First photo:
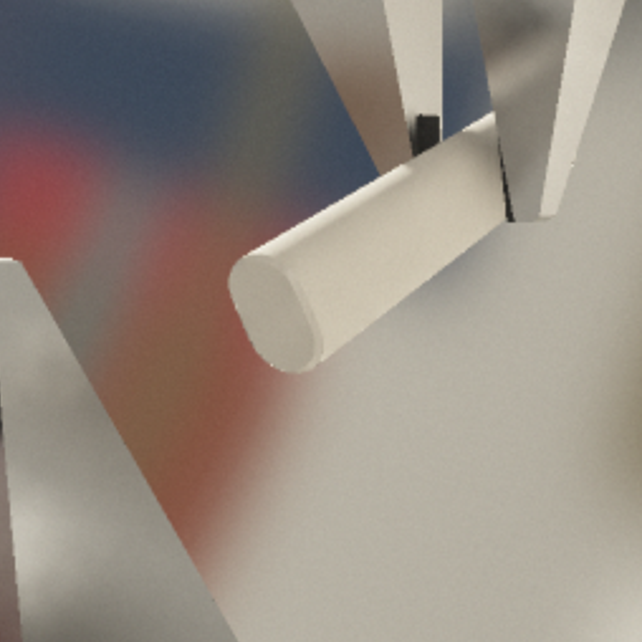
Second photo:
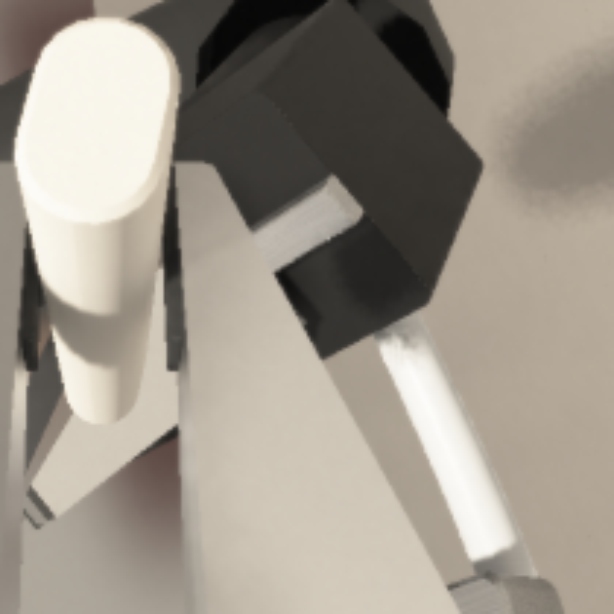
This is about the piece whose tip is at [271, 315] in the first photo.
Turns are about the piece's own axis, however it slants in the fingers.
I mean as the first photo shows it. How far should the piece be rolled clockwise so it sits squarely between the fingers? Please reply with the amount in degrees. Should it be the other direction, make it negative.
13

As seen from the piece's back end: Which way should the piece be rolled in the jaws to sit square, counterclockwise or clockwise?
counterclockwise
